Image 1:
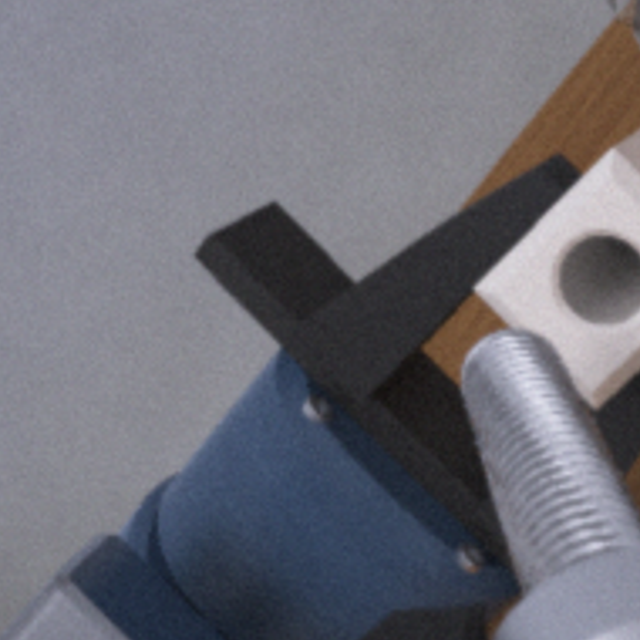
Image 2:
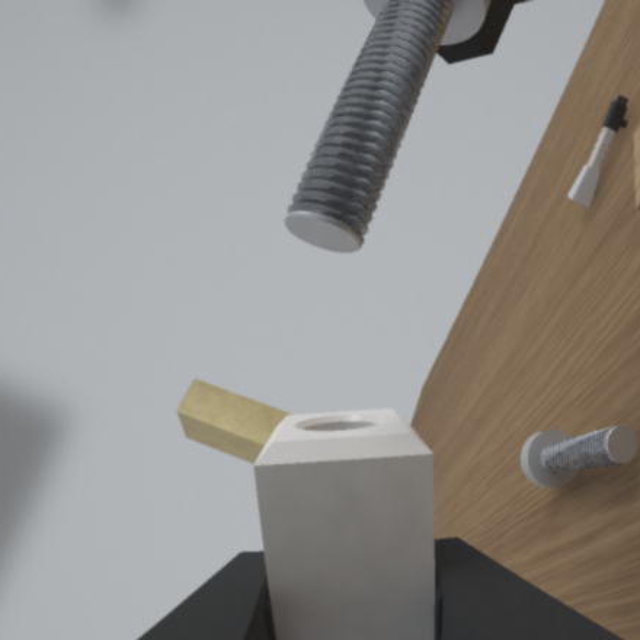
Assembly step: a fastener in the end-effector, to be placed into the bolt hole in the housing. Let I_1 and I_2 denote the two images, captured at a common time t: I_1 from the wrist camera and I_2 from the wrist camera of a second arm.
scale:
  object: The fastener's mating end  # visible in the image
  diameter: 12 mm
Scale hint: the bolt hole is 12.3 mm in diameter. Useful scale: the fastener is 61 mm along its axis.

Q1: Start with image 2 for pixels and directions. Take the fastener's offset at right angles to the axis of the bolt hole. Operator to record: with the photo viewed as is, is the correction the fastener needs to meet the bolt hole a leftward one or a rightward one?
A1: Rightward
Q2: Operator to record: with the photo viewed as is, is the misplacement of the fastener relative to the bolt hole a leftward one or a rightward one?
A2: Leftward
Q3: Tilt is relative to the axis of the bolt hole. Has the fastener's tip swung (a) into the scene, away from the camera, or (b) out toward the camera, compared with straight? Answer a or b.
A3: b
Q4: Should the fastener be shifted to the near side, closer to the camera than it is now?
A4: No
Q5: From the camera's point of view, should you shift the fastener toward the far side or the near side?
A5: The far side
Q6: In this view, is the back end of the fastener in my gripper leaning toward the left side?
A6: No
